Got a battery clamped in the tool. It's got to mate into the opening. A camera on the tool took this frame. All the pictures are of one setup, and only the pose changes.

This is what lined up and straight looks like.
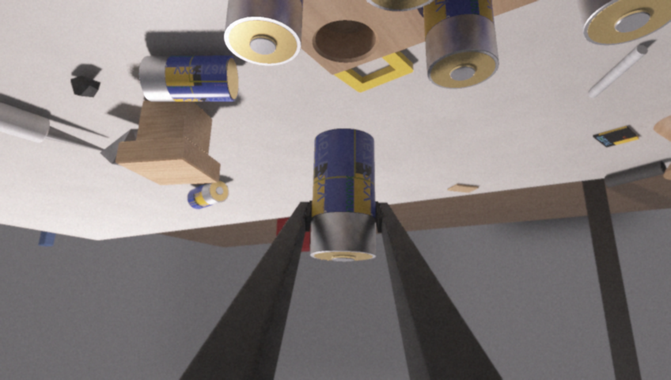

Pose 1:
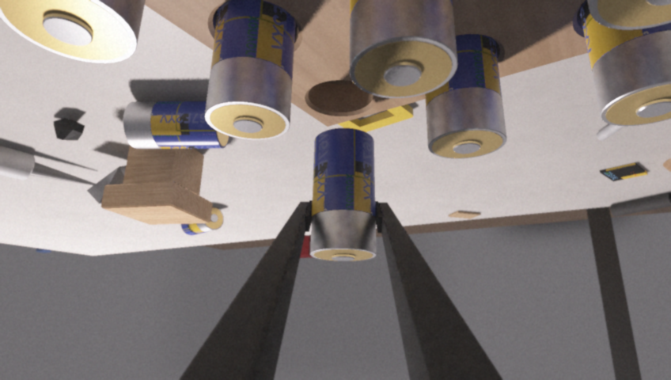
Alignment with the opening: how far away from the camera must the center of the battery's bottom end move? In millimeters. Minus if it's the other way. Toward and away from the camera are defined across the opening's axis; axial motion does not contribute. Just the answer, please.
-4.7
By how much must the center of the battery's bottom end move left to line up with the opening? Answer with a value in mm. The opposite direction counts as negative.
1.8
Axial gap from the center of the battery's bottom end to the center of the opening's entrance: 17.7 mm

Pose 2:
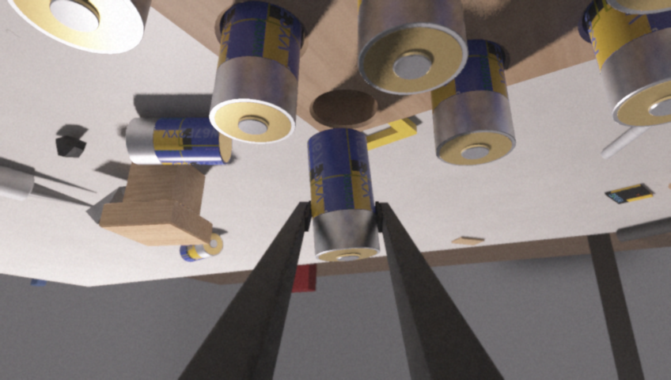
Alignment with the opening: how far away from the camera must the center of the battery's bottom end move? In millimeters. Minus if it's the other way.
-5.0
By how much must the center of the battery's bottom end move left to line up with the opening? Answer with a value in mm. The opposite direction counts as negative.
-3.5
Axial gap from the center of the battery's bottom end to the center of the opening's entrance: 12.5 mm

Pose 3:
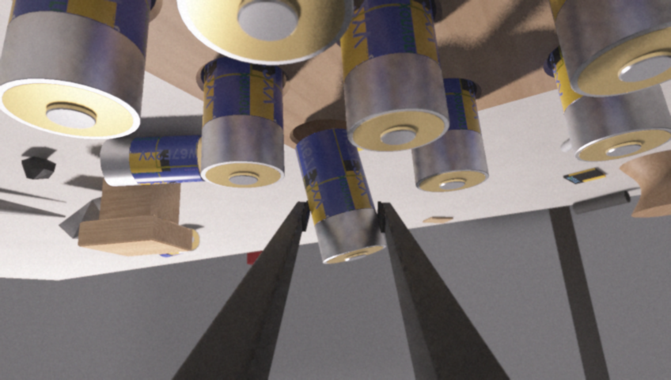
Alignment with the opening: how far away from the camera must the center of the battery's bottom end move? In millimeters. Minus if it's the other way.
5.1
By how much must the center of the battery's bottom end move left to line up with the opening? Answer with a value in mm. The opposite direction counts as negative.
-0.3
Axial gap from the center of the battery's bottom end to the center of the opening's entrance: 5.7 mm

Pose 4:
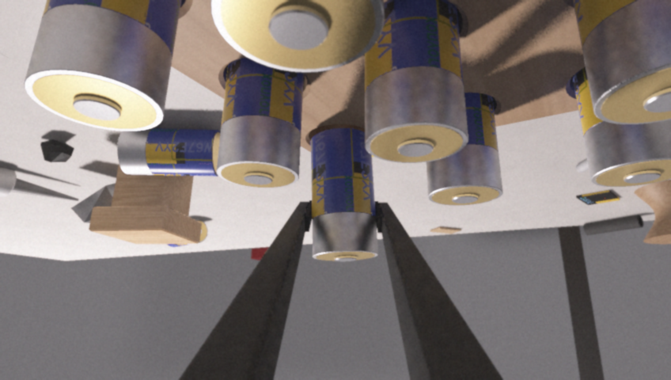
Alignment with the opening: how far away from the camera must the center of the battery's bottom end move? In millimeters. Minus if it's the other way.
6.1
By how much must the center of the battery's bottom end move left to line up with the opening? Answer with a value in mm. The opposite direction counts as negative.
0.2
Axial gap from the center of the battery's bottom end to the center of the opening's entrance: 3.2 mm

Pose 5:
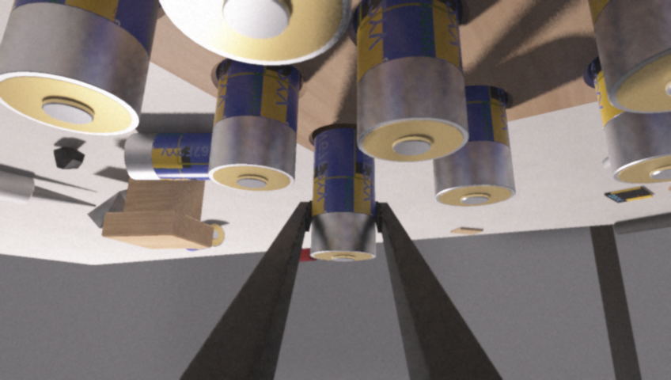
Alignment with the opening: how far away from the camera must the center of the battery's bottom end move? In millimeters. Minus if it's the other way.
-0.6
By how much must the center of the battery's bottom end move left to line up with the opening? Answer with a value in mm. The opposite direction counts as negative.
-0.1
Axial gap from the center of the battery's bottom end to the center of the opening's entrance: 0.2 mm

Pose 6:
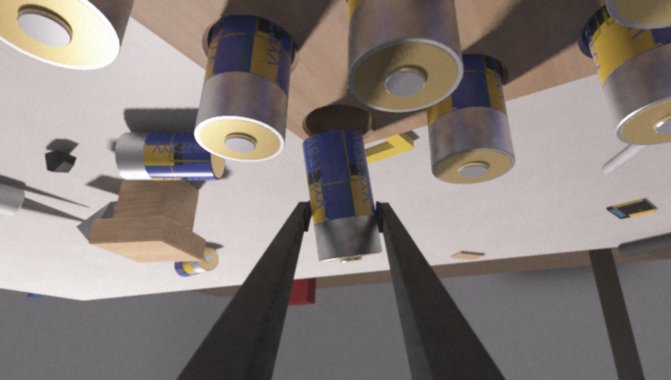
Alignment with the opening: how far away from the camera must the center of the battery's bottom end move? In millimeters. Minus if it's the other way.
-2.7
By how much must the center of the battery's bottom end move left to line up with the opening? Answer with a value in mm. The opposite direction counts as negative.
-2.7
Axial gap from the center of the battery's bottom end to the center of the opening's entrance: 5.0 mm

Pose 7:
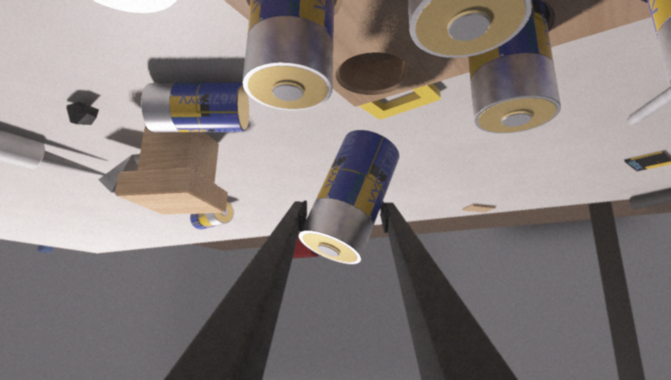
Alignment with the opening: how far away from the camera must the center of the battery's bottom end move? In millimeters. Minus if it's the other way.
-18.7
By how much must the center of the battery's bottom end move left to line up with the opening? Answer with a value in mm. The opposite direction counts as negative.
-0.9
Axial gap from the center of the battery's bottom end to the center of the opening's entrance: 24.9 mm
